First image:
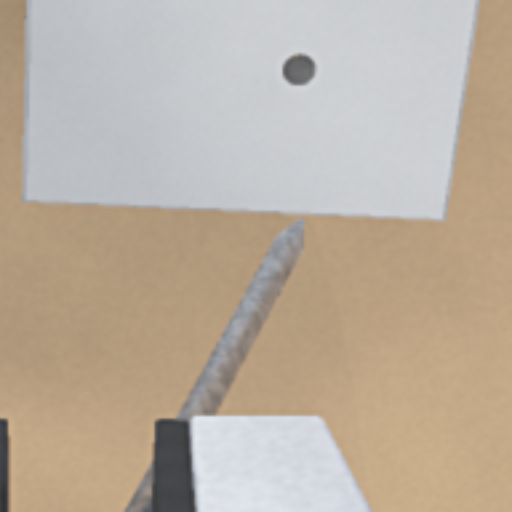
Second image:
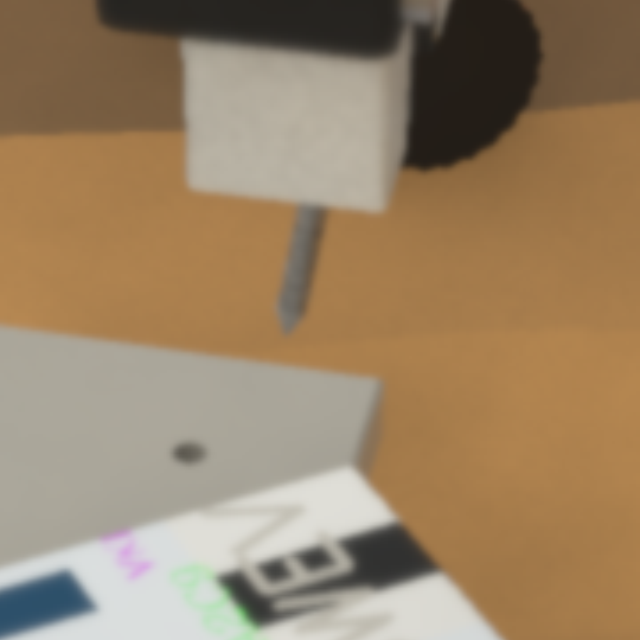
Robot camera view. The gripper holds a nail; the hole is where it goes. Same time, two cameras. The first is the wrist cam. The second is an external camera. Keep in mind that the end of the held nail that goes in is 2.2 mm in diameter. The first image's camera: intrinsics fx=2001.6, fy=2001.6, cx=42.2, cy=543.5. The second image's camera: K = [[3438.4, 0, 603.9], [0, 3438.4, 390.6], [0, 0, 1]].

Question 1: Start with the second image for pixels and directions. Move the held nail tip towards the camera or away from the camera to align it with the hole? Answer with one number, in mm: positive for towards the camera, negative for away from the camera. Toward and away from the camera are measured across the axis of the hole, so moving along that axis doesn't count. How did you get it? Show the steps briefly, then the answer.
The second image: tip at (286, 334), hole at (189, 453)
The first image: tip at (302, 219), hole at (299, 70)
Let g be the gap along the axis, d the offset away from the second image's camera, and s the offset to the right in the second image
s ≈ 6.7 mm
In the second image it looks 8.5 mm out along the axis: 0.8 g + 0.6 d - 0.01 s = 8.5
In the first image it looks -1.5 mm across the axis (right is positive): 1.0 d - 0.04 s = -1.5
Solving: g = 11.6 mm, d = -1.2 mm
So: -1.2

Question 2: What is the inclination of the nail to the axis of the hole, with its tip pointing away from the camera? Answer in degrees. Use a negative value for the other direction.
+21

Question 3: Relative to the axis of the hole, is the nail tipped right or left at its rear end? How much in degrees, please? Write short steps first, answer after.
Tip at (286, 334)
10 mm back along its center line: (303, 253)
If it were straight, that would be at (289, 216)
The difference has a component of 13.9 px right
At about 14.55 px/mm, that's 13.9 / 14.55 = 1.0 mm
Its rear end leans asin(1.0 / 10) = 6° that way, so its tip points left
So: 6° right

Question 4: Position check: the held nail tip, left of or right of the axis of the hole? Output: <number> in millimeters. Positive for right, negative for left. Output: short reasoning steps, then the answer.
Tip at (286, 334), hole at (189, 453)
Gap along the axis ≈ 11.6 mm
Pushed straight in, it lands at (282, 464)
Its miss has a component of 92.6 px right
Scale that way ≈ 13.77 px/mm
Offset = 92.6 / 13.77 = 6.7 mm
So: +6.7
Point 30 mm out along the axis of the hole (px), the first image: (327, 248)
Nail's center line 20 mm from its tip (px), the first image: (213, 384)
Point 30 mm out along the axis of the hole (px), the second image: (193, 100)
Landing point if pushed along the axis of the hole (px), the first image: (293, 154)

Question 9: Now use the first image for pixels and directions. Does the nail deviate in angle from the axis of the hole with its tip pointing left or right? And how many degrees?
21° right

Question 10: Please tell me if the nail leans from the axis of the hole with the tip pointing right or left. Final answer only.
Right

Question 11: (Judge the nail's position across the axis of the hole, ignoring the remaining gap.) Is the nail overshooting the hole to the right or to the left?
left

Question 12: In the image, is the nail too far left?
Yes
